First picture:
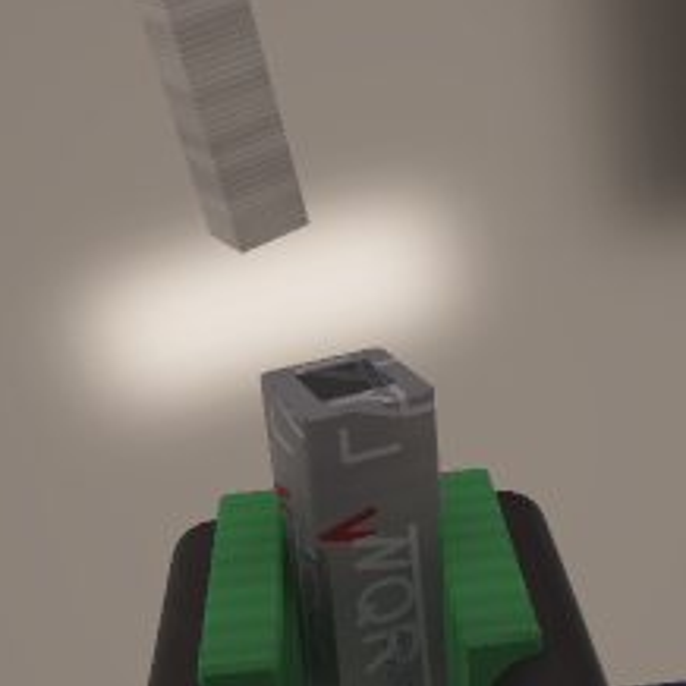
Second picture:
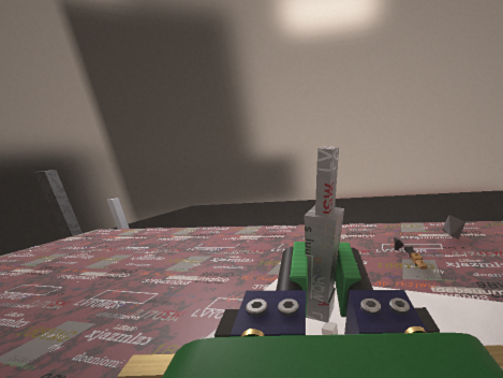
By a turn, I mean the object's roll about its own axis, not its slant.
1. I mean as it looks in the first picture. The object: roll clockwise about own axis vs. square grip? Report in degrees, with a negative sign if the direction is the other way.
-19.3

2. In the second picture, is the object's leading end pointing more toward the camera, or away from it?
away

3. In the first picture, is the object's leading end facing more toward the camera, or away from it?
toward
